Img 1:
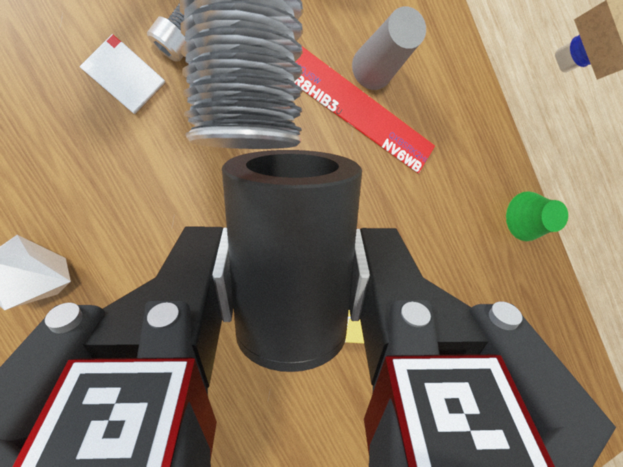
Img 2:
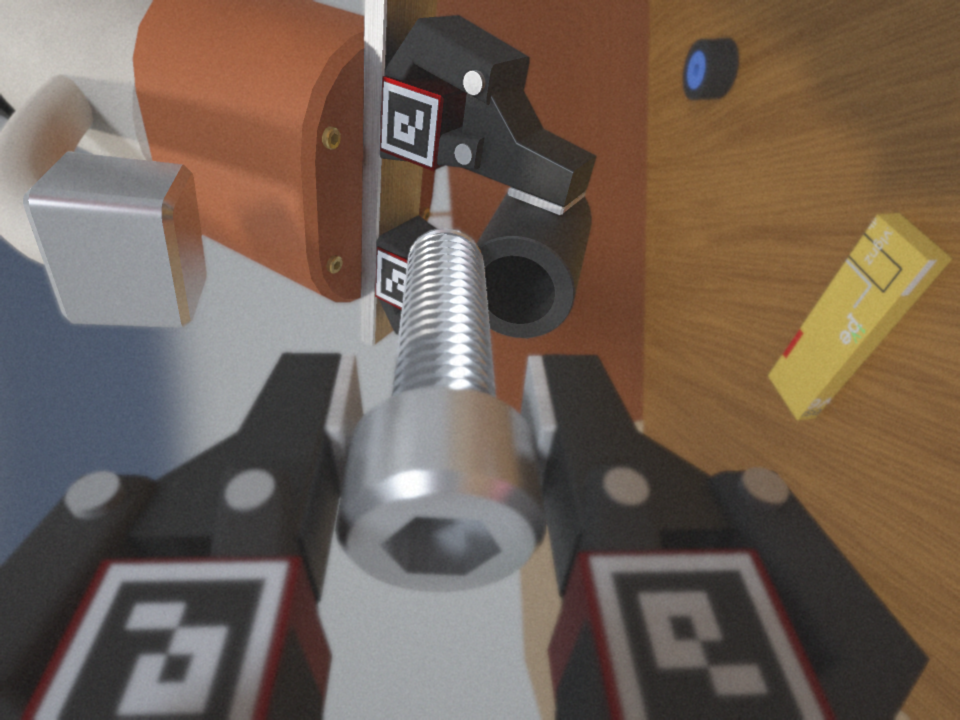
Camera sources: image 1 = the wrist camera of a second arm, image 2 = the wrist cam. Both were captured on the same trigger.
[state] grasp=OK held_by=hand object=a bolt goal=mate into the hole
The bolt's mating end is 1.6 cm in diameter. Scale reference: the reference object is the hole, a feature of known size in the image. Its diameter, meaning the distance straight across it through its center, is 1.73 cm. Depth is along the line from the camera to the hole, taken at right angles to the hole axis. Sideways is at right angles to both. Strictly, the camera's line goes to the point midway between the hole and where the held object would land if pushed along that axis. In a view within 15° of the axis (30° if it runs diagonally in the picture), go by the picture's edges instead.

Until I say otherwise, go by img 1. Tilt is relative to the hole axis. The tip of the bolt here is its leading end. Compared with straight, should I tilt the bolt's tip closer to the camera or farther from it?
Farther from the camera.
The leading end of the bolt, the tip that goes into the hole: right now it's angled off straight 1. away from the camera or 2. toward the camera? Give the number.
2
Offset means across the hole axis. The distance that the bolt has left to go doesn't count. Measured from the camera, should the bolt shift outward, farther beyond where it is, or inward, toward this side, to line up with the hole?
Outward
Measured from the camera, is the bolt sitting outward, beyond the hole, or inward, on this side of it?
Inward
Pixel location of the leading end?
(245, 144)
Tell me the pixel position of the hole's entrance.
(292, 164)
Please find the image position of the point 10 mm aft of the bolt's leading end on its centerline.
(244, 67)
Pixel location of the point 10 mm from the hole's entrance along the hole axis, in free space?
(293, 107)
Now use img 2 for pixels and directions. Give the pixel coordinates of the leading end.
(445, 261)
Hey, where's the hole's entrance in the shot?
(516, 291)
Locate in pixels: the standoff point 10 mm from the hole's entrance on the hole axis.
(506, 315)
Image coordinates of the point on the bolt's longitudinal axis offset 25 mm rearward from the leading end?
(444, 335)
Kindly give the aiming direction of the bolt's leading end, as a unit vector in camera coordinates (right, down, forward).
[-0.04, -0.65, 0.75]
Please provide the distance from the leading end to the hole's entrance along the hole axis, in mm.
6.6
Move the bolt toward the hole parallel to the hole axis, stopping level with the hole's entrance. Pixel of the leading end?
(454, 247)
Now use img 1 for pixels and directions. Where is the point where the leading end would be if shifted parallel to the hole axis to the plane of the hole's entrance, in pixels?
(247, 189)
